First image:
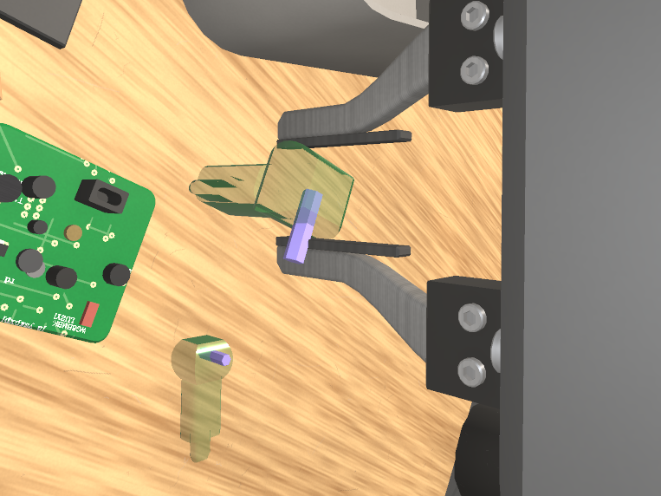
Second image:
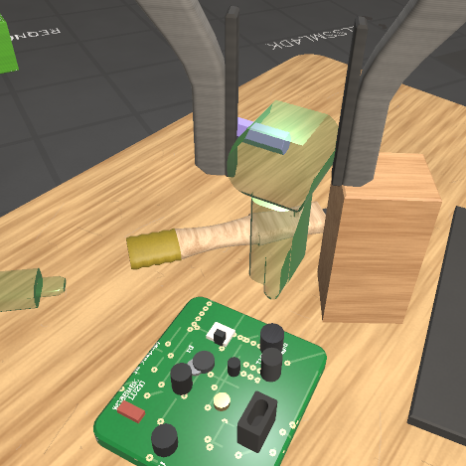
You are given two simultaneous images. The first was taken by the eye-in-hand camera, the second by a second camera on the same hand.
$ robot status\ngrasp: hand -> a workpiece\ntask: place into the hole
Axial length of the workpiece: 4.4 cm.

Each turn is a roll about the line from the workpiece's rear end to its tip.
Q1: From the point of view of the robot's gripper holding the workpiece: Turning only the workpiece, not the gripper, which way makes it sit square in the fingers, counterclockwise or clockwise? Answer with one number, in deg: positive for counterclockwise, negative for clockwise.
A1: 21.9

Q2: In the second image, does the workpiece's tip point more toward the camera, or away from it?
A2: away

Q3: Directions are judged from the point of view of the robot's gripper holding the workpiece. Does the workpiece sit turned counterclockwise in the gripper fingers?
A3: no

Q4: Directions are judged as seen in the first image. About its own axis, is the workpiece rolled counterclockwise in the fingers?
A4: no

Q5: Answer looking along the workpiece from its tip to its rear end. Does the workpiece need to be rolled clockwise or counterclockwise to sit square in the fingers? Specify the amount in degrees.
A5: 21.9 deg clockwise
